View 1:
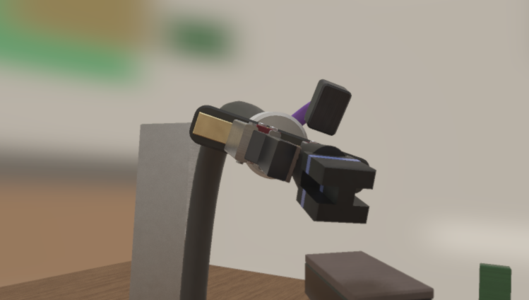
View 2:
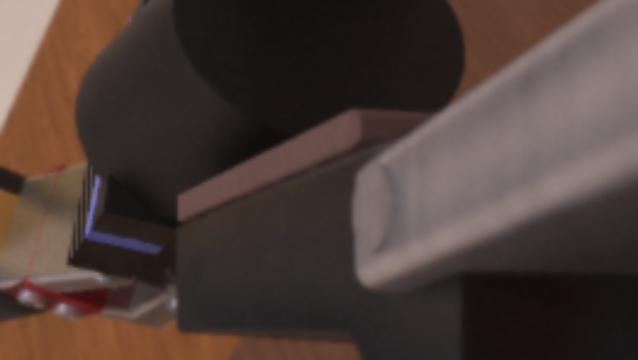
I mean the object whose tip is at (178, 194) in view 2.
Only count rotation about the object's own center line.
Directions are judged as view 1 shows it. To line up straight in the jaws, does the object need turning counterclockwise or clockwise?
clockwise

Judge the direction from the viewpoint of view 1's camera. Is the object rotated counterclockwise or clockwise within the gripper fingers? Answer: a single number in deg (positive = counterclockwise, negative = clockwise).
12

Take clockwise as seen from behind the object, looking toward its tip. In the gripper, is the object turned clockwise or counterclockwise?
clockwise
